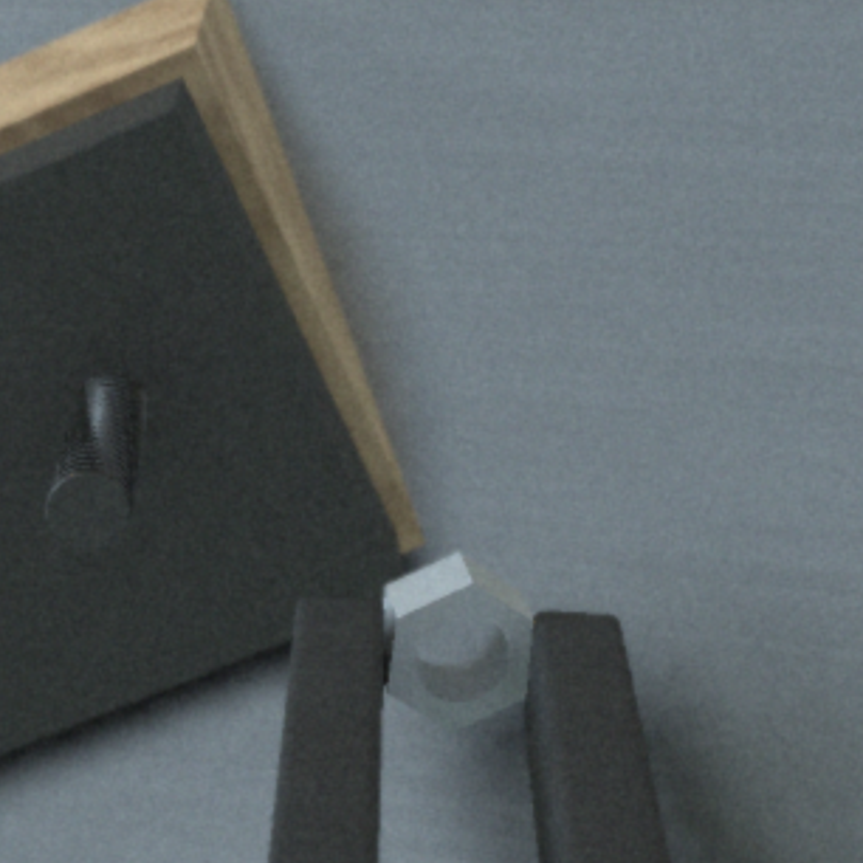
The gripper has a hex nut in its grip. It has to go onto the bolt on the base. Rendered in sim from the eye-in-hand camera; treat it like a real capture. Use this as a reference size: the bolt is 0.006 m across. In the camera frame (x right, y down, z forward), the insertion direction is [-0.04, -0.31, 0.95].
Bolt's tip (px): (87,511)
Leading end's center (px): (447,622)
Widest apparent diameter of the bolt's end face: 85 px
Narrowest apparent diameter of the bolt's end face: 76 px
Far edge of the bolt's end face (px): (88,549)
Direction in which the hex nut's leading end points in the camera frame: [-0.14, -0.25, 0.96]
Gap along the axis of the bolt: 0.7 mm
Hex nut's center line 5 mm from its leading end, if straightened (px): (454,662)
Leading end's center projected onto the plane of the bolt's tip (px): (446,617)

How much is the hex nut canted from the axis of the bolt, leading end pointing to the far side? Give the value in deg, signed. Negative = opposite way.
4

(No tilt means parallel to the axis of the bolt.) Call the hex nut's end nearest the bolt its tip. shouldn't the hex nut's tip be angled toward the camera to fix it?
yes

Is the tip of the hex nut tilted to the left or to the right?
The tip is tilted to the left.

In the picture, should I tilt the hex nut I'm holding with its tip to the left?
No

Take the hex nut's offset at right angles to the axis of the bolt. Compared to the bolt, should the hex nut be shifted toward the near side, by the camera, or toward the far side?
Toward the near side, 7.9 mm.
